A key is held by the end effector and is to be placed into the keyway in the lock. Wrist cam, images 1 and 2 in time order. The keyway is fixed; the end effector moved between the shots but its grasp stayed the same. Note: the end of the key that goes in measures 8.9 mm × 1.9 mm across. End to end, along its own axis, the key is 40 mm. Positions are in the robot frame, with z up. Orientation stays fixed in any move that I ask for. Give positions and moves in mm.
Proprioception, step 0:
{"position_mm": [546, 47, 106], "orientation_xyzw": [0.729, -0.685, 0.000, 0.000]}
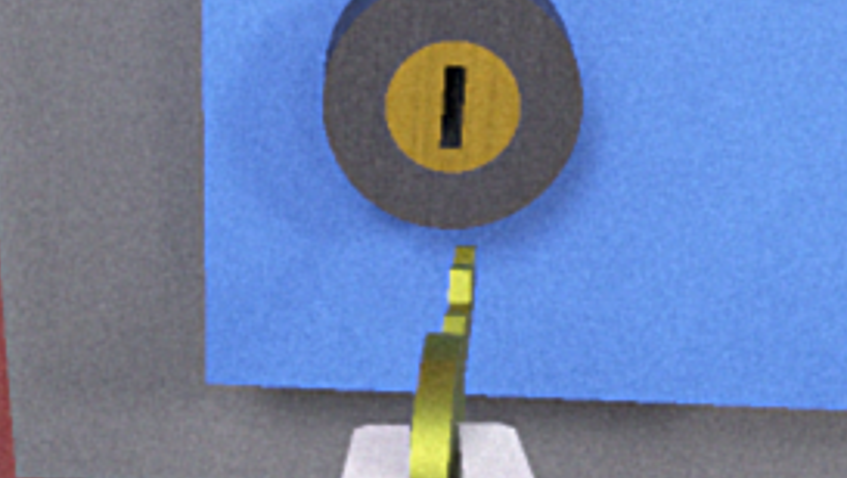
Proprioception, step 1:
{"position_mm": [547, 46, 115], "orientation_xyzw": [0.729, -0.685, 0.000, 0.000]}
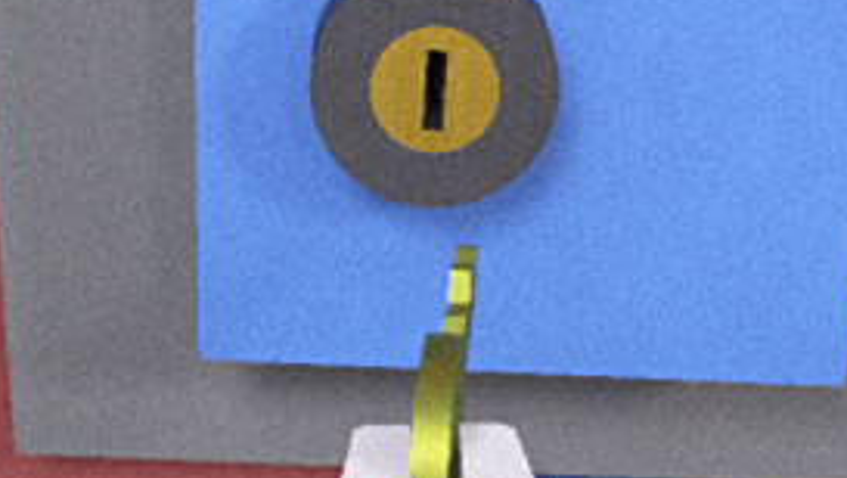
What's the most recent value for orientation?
[0.729, -0.685, 0.000, 0.000]

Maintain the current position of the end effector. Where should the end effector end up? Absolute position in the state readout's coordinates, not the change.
[547, 46, 115]
